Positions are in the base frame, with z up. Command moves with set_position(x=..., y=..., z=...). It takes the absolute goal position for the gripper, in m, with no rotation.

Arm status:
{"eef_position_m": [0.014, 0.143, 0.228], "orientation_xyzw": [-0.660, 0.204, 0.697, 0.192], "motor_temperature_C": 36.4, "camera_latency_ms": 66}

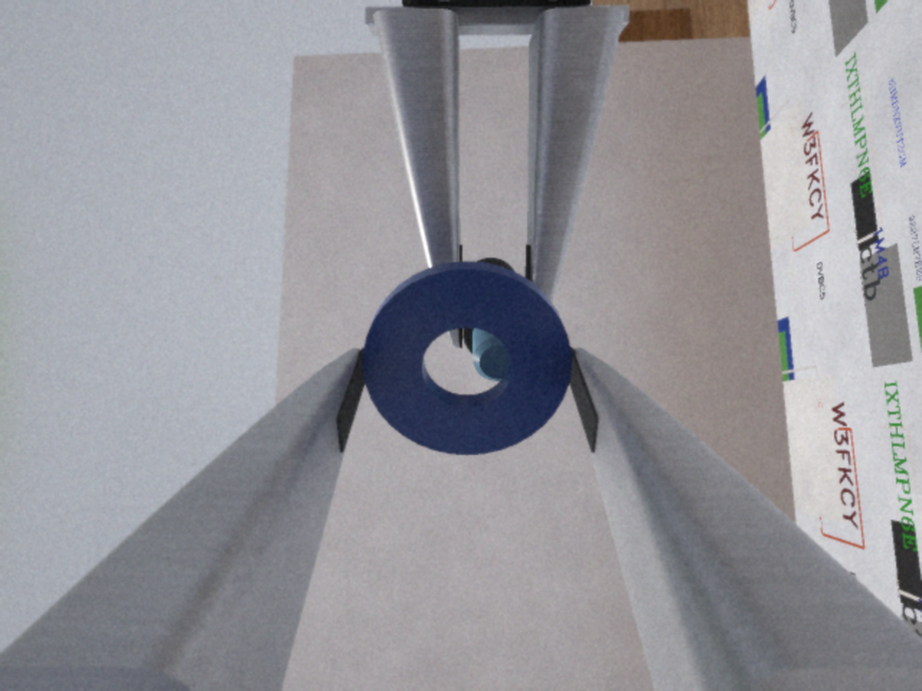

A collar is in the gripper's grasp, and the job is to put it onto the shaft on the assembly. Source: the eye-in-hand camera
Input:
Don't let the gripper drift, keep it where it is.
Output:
set_position(x=0.014, y=0.143, z=0.228)
